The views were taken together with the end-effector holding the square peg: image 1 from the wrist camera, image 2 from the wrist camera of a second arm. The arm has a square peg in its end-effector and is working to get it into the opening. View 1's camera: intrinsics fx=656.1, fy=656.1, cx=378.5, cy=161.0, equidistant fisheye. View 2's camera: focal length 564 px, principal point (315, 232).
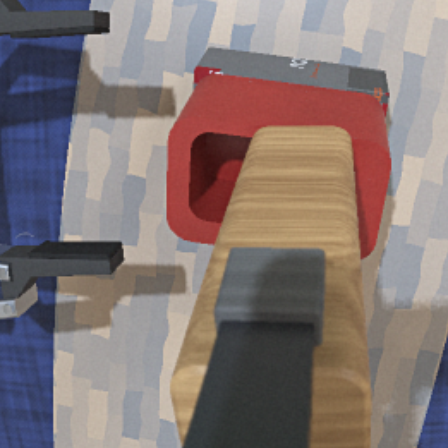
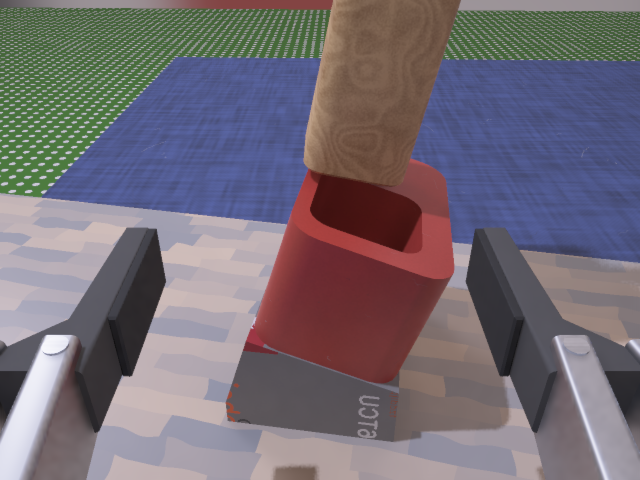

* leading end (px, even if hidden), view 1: (302, 172)
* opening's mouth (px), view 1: (239, 182)
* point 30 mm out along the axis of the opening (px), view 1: (227, 224)
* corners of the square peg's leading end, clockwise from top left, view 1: (254, 128), (348, 128), (347, 214), (258, 213)
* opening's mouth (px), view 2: (369, 209)
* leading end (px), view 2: (351, 159)
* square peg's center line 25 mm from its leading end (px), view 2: (368, 94)
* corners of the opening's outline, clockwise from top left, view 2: (323, 167), (421, 202), (422, 259), (306, 218)
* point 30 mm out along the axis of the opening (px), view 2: (402, 131)
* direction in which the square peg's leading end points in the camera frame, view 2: [-0.20, 0.82, 0.54]
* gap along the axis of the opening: 5.1 mm
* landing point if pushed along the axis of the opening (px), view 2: (347, 171)
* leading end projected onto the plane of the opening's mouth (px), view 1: (302, 165)
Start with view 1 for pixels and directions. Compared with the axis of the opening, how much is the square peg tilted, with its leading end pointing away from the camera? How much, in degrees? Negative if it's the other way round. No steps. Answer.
6
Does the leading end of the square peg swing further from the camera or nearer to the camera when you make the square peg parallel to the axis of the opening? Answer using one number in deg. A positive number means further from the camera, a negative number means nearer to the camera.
-6
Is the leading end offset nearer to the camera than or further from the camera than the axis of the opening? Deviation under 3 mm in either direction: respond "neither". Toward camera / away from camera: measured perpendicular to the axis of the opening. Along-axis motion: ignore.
nearer
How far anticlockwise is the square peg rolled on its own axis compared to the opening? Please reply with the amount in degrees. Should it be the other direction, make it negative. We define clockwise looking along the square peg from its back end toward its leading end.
8
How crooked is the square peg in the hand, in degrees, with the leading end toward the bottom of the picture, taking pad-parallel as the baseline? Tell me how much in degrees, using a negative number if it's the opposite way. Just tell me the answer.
6
